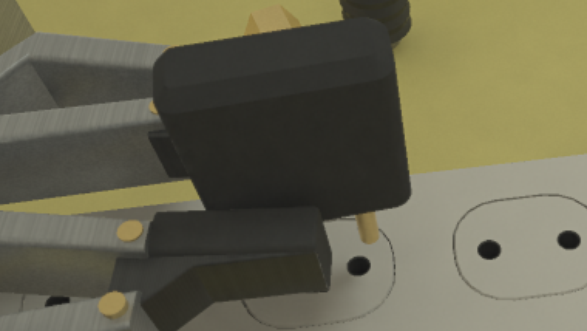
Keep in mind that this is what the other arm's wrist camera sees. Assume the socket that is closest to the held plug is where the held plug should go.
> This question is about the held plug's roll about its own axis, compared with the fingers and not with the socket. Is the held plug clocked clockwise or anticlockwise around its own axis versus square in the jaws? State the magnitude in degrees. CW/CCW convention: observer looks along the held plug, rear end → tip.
anticlockwise, 10 deg

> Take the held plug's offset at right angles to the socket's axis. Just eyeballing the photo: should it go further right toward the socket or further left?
It should go further left.

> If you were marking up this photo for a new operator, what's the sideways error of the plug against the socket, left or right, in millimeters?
Right, 4 mm

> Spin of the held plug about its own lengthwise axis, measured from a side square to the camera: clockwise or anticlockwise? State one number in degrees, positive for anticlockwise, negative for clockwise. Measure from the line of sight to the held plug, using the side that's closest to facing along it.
-7

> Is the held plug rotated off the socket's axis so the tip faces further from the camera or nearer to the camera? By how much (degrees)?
0 deg

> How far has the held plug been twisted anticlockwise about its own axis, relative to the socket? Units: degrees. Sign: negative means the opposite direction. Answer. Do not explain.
4

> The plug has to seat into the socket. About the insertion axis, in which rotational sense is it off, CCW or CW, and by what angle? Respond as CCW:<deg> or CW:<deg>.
CCW:4

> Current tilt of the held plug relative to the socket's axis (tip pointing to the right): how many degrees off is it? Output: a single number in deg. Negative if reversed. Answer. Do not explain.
0
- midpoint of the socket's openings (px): [317, 271]
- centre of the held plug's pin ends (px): [327, 245]
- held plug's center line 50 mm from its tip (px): [277, 77]
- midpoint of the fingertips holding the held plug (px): [328, 192]
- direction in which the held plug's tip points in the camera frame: [0.02, 0.54, 0.84]
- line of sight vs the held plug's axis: 36 deg
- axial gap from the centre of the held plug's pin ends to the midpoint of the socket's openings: 0.010 m
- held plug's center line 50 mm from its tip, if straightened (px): [277, 77]
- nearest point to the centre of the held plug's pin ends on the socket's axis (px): [309, 247]
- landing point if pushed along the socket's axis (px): [334, 268]
